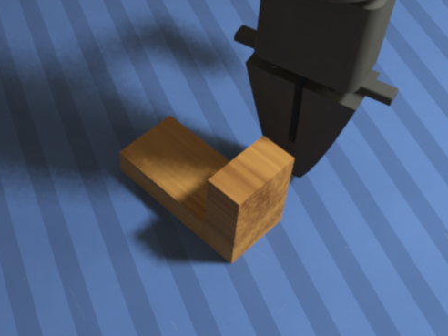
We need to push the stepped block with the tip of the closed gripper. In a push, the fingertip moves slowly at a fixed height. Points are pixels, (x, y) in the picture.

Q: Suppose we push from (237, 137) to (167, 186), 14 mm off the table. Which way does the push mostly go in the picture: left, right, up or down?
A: left

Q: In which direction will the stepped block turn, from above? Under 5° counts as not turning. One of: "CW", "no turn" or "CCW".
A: CCW
